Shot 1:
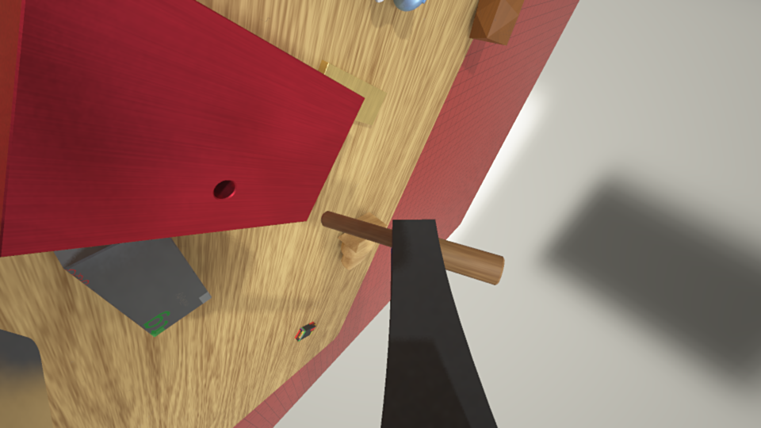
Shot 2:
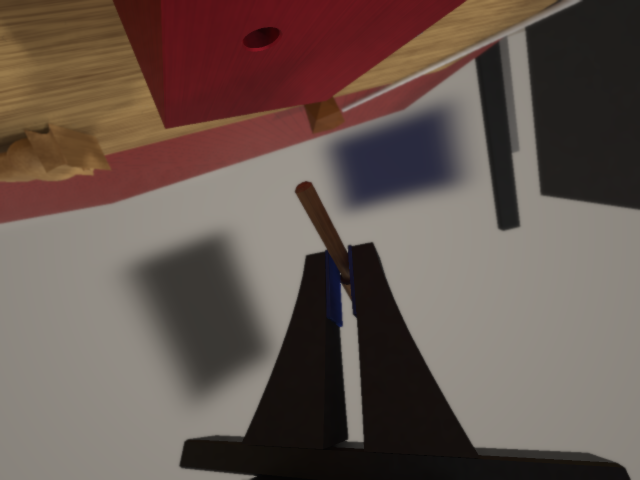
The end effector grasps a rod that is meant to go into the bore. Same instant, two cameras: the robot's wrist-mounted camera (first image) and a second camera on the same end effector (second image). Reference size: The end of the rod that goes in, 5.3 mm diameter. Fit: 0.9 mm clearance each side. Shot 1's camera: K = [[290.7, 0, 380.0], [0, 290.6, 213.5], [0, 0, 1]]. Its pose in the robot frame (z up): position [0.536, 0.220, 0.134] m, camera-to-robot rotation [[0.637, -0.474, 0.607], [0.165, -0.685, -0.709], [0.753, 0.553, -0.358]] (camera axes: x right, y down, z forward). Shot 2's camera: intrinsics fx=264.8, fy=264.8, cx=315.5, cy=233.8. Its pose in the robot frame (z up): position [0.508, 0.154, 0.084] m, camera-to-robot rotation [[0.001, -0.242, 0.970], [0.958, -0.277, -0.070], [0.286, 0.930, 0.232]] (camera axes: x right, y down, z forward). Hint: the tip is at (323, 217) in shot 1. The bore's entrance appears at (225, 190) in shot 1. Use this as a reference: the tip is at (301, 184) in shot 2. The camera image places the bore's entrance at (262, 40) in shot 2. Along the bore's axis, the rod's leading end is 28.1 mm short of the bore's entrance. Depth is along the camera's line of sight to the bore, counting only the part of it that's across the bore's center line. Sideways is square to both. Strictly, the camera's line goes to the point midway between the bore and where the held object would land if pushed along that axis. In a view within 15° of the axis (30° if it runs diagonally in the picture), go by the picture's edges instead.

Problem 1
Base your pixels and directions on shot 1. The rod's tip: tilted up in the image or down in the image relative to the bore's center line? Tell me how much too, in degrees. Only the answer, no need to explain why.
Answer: 20° down

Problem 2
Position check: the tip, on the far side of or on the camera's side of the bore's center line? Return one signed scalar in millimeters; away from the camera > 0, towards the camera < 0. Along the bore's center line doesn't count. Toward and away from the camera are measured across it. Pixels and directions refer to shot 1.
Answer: 9

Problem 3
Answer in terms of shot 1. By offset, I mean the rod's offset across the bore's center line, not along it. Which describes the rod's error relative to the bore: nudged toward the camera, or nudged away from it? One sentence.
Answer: It's nudged away from the camera.

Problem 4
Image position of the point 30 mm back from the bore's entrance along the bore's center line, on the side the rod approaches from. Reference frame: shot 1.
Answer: (284, 245)

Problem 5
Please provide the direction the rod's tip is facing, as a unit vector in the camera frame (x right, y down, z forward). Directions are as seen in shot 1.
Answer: [-0.93, -0.26, 0.27]

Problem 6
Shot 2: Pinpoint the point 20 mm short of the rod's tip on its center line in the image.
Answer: (331, 239)

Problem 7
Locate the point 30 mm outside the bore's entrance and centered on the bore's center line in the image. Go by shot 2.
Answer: (309, 195)

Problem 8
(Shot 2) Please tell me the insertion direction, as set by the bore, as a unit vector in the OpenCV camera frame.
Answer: [-0.29, -0.93, -0.23]

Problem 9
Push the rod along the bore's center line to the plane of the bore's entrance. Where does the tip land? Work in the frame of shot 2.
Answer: (268, 74)

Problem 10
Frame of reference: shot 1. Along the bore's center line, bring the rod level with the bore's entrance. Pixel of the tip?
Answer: (270, 174)
